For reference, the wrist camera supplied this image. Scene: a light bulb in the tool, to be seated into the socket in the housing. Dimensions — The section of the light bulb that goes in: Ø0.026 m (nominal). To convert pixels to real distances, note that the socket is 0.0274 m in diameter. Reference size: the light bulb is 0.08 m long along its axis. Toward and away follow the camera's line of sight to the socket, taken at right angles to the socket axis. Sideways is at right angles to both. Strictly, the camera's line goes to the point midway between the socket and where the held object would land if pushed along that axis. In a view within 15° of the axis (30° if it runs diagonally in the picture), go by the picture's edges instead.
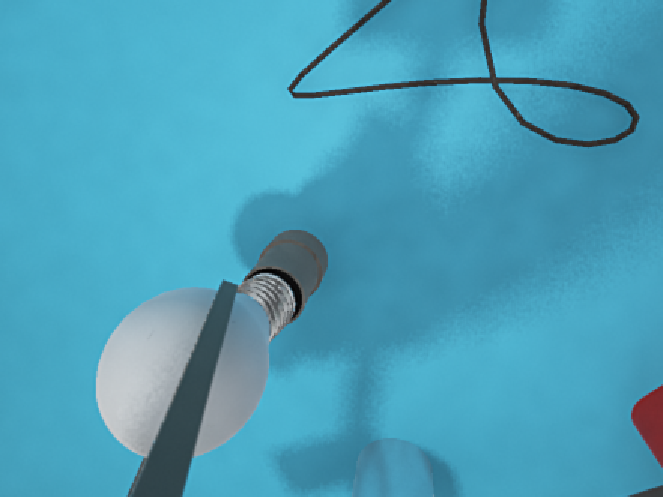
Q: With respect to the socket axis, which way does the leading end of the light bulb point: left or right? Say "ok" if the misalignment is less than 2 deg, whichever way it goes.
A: right
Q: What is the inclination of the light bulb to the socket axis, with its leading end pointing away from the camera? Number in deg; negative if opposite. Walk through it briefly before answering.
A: If it were straight, the light bulb would be seen about 34° from end-on
It's seen about 33° from end-on
Its back end leans 34 - 33 = 1° closer to the camera, so its leading end points farther from the camera
Final answer: 1
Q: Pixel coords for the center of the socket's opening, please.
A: (272, 296)
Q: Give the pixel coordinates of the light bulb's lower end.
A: (269, 300)
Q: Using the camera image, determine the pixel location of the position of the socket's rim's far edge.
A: (257, 318)
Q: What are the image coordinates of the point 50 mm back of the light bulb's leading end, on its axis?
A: (200, 357)
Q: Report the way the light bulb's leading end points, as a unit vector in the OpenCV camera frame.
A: [0.25, -0.13, 0.96]
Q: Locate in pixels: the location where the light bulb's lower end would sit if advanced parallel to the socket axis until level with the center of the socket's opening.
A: (271, 296)
